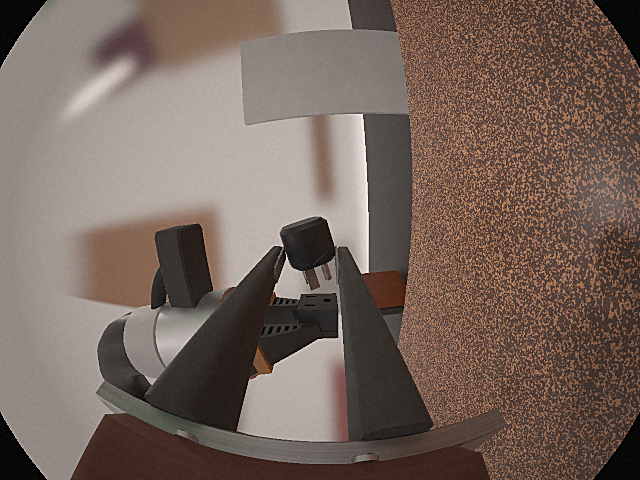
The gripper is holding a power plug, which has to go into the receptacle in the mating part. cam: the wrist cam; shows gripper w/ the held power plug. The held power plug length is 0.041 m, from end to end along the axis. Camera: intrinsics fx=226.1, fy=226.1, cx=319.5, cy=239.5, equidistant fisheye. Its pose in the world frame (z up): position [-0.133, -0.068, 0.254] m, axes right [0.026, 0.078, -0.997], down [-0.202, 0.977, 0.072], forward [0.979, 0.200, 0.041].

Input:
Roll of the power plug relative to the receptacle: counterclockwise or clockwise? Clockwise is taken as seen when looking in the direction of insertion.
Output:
Counterclockwise

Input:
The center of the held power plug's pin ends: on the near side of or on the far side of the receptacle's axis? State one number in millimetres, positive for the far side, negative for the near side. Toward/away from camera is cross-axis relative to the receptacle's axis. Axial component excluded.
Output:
+3.3

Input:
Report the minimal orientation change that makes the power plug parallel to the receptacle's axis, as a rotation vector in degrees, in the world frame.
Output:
[15, 0, 1]

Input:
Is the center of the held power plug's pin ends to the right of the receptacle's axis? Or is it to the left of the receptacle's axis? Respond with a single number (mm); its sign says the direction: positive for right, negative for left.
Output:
+1.9

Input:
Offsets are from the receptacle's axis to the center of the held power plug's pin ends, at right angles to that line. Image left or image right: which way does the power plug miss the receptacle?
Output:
Image right

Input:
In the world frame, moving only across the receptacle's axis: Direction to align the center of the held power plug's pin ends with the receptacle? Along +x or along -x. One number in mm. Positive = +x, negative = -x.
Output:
-3.3

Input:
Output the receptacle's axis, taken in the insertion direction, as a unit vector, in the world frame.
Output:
[0.00, 1.00, 0.05]

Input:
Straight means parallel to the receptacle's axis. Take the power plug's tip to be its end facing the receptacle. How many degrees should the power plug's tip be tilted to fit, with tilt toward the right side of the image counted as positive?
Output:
-15°

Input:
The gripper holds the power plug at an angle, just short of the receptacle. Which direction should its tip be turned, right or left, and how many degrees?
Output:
Left, 15 degrees
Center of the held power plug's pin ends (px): [320, 282]
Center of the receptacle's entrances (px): [318, 300]
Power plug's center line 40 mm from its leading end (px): [301, 224]
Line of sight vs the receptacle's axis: 63°
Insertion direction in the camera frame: [0.03, 0.98, 0.20]
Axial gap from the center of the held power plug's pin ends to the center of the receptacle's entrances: 11.4 mm
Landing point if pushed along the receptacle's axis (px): [320, 298]
